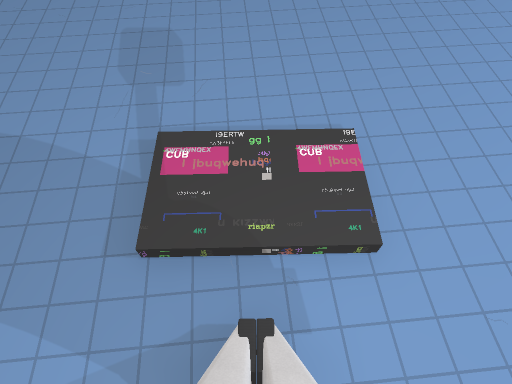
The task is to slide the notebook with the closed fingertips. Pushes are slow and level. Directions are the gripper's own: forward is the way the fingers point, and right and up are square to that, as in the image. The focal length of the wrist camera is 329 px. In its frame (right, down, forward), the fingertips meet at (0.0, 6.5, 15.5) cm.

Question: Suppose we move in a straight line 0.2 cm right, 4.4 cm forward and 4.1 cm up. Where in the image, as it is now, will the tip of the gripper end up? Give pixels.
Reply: (258, 217)

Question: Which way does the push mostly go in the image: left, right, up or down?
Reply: up

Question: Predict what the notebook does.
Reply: It slides along with almost no turn.
